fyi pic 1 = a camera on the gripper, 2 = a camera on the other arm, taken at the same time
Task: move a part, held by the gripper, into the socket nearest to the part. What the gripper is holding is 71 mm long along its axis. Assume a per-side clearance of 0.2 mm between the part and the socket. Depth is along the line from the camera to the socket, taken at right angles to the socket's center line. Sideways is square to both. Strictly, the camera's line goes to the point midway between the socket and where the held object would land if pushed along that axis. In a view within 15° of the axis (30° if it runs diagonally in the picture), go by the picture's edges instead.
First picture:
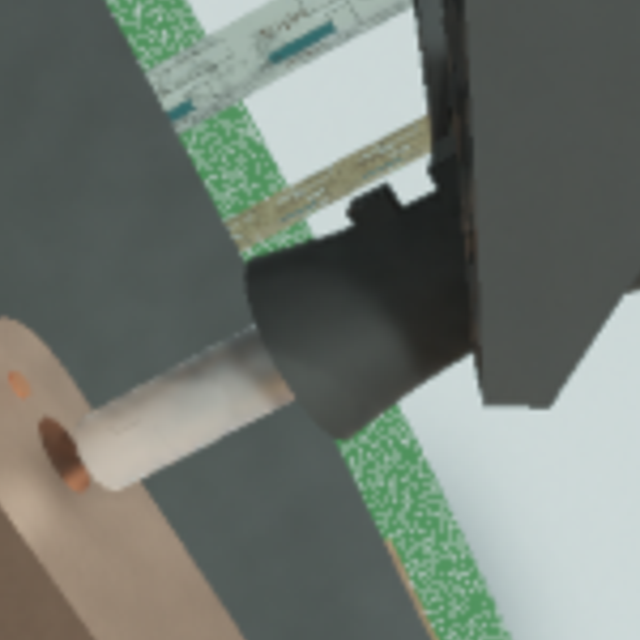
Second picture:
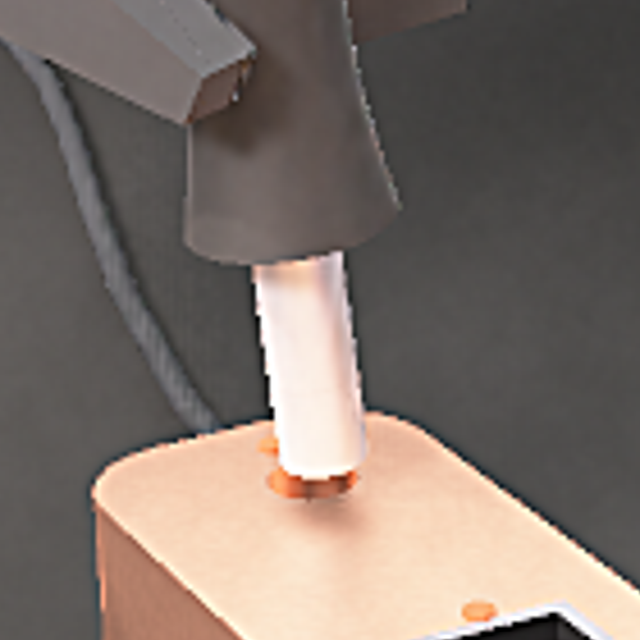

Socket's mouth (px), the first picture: x=64, y=454
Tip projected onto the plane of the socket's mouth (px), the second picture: x=326, y=485
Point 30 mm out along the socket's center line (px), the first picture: x=461, y=246
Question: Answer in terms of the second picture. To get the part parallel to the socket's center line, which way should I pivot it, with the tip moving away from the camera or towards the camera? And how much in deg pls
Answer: 1 degree towards
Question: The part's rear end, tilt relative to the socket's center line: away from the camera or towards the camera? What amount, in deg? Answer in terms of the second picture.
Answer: 1 degree towards
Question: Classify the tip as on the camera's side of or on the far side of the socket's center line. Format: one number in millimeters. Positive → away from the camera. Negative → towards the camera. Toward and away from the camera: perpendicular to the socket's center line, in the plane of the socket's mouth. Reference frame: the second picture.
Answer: -1
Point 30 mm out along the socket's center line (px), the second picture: x=295, y=23
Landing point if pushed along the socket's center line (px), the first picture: x=75, y=467
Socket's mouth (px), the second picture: x=312, y=479
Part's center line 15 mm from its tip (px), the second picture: x=294, y=239
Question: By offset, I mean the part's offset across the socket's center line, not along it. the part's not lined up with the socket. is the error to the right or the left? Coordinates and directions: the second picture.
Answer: to the right
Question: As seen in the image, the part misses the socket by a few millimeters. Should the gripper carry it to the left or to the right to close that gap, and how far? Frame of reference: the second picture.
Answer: To the left, 1 mm
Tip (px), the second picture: x=325, y=458
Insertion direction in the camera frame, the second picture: [0.07, 0.87, 0.50]
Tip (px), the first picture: x=98, y=454
